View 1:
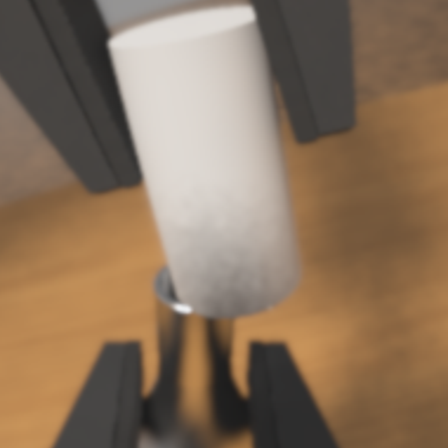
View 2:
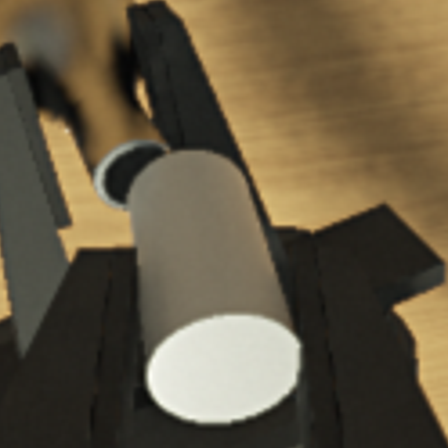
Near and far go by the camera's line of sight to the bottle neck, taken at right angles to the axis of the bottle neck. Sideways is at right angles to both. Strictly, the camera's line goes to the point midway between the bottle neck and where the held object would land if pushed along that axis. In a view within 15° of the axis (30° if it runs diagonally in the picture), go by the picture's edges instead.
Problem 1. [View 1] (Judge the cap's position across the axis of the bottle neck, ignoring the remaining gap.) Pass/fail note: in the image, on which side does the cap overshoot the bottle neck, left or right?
Right
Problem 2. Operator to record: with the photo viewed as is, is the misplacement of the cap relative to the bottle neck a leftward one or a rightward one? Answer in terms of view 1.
Rightward
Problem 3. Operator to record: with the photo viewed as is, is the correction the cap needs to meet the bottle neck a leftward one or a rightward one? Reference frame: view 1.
Leftward
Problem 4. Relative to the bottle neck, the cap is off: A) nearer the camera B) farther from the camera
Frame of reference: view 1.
A
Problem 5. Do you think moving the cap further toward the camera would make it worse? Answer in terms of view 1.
Yes
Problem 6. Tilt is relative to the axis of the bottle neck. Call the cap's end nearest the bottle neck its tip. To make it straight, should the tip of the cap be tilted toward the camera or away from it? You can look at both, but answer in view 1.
The tip should be tilted 4° away from the camera.
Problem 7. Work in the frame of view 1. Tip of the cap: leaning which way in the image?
Right
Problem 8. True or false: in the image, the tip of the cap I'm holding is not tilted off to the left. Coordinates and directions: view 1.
True
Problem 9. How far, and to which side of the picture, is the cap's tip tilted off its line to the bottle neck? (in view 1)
12° to the right
